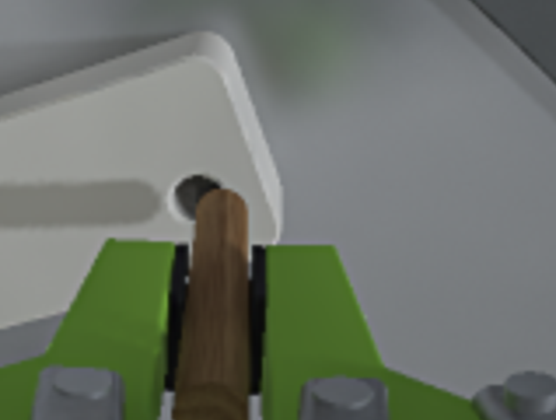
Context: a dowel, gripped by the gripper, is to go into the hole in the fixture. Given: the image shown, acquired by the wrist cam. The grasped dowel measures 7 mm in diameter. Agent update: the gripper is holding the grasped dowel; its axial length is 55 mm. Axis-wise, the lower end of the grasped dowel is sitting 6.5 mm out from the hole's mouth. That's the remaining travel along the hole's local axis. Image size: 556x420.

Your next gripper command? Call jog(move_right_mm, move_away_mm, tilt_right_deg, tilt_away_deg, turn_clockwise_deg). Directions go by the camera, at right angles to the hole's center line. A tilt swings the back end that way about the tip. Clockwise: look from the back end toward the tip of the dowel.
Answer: jog(-3.6, 1.4, -2, 2, 0)
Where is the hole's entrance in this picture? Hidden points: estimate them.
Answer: (197, 200)
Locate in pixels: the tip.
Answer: (222, 212)
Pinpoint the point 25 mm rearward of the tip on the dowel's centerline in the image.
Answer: (218, 284)
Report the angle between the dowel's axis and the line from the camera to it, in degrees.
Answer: 20
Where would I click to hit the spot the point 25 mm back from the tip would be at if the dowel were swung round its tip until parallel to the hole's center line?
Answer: (210, 289)
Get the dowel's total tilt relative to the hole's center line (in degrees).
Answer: 3
